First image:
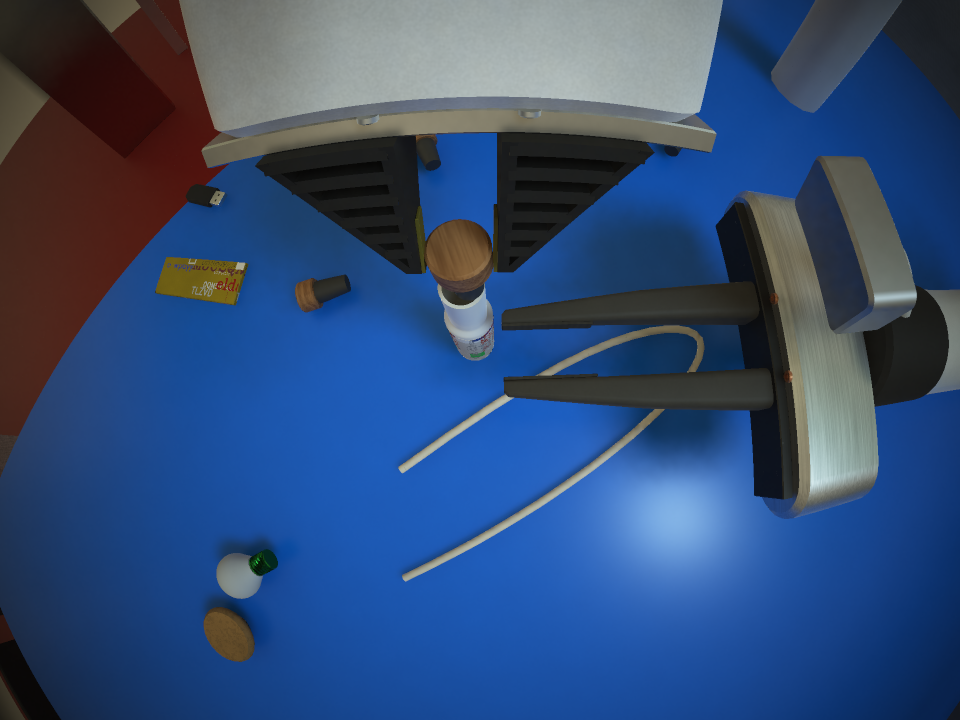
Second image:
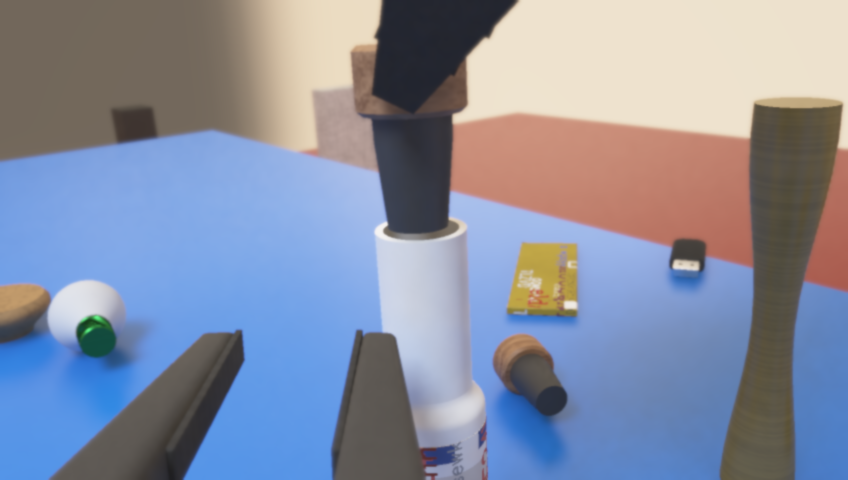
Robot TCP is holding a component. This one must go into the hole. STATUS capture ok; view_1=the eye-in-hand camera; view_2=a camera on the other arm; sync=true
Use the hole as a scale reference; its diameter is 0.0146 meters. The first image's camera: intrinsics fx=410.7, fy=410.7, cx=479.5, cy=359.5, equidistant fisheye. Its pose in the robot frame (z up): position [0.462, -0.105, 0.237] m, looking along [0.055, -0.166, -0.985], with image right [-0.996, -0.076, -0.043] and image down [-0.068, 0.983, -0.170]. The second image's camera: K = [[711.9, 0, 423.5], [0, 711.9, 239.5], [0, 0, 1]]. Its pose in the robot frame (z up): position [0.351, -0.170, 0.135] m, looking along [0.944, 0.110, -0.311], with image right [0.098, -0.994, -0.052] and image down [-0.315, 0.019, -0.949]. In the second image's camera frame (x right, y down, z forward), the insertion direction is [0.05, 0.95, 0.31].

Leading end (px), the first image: [468, 285]
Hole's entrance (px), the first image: [461, 286]
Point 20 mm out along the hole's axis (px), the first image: [455, 265]
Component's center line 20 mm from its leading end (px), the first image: [462, 264]
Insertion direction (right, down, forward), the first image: [0.04, 0.17, 0.98]
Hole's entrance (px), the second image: [421, 228]
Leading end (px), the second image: [418, 225]
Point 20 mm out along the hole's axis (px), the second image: [415, 122]
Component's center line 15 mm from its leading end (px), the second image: [413, 144]
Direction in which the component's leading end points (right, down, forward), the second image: [0.05, 0.96, 0.28]
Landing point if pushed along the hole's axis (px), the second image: [418, 233]
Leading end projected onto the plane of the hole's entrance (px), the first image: [469, 287]
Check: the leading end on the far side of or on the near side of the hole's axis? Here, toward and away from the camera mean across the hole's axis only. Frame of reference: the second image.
Near side
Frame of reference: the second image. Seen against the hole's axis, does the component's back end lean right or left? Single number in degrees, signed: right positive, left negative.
0
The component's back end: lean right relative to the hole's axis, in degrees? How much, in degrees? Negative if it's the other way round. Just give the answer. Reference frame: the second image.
0
